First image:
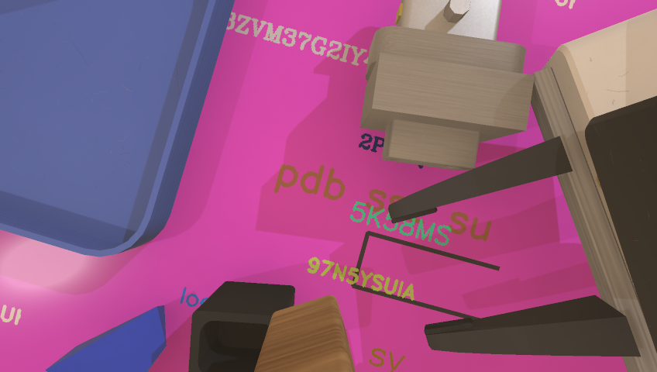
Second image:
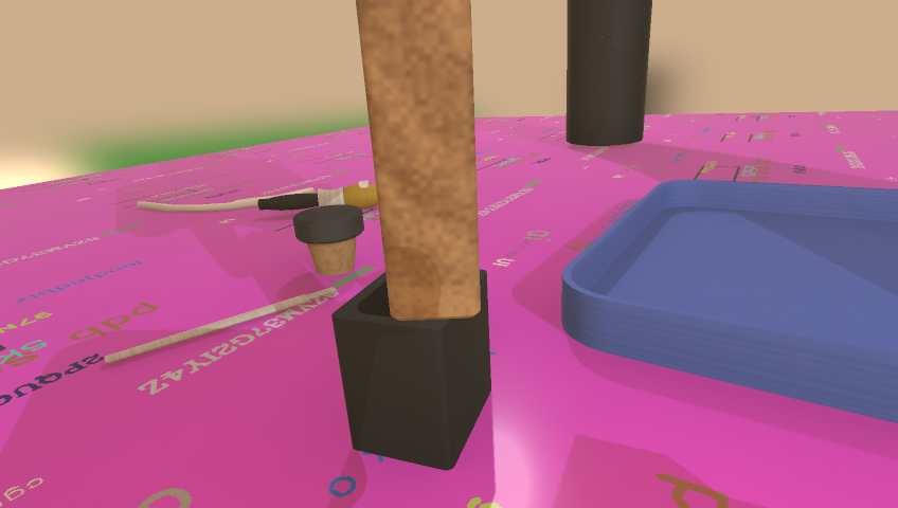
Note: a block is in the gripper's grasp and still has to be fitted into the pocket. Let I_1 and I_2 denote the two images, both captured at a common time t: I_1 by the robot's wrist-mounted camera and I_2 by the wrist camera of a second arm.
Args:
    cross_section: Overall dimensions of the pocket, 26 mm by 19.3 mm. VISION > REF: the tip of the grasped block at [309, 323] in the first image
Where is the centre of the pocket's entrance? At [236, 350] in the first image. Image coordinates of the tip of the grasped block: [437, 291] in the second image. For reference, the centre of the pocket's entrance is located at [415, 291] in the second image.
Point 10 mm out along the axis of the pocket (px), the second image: [411, 249]
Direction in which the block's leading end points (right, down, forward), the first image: [-0.05, 0.01, 1.00]

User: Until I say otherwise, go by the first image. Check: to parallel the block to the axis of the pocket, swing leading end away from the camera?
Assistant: No
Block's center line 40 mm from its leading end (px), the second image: [418, 25]
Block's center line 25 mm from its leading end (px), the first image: [307, 367]
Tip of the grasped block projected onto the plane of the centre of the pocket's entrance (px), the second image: [442, 355]

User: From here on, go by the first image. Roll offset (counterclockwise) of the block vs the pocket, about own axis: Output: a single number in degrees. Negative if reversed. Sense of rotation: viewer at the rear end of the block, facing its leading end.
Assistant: +20

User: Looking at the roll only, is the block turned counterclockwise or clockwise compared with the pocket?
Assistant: Counterclockwise
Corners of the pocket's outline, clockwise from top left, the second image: [348, 312], [401, 267], [473, 273], [432, 322]
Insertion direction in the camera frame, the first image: [-0.01, -0.02, 1.00]

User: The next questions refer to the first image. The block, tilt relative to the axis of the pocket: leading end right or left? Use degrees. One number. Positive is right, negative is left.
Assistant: -2

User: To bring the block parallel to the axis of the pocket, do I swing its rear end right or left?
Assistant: Left

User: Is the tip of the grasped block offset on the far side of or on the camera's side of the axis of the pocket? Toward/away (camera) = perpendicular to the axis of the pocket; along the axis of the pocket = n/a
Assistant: Camera's side
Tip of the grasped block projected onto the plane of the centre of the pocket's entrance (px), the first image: [310, 308]

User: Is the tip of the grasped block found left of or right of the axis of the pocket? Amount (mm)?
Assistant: Right, 19.1 mm

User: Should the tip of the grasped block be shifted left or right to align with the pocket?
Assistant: Left
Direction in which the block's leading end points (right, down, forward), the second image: [0.05, 0.92, 0.38]

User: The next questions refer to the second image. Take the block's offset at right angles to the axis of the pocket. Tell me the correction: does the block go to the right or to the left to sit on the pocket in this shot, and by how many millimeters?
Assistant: To the left, 4.2 millimeters

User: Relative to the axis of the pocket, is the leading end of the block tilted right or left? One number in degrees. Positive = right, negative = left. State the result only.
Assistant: 0
